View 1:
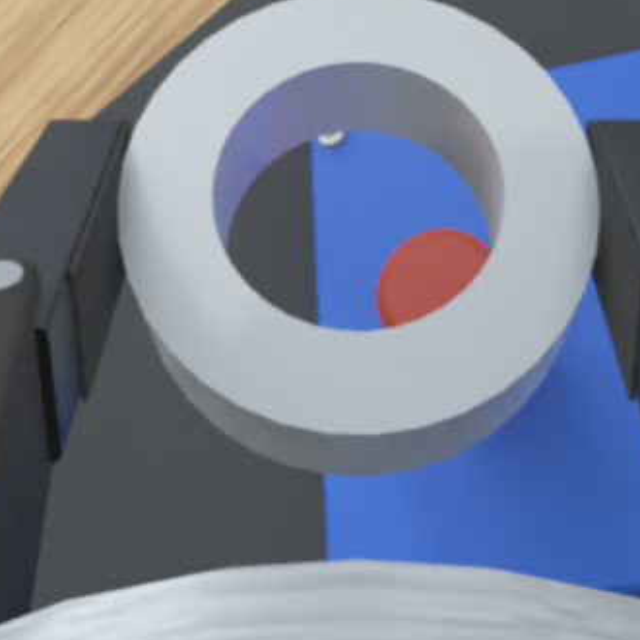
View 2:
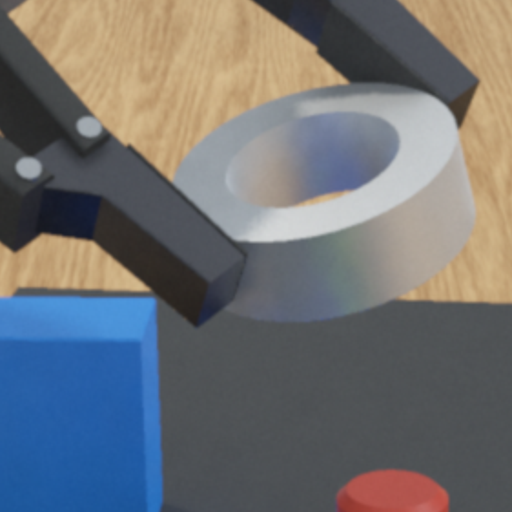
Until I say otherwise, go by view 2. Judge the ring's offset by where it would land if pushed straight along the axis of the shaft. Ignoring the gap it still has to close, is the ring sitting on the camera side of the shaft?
No
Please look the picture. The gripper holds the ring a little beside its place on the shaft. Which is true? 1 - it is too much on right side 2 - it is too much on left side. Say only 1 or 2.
2
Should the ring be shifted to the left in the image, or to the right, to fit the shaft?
It should be shifted to the right.
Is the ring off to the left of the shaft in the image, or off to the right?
It's off to the left.
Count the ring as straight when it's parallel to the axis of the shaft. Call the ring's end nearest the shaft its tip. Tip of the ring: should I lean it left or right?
Left.
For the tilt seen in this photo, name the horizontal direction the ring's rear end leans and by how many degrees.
Left, 12°
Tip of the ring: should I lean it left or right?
Left.
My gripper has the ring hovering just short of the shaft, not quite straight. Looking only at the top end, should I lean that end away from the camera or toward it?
Away from the camera.
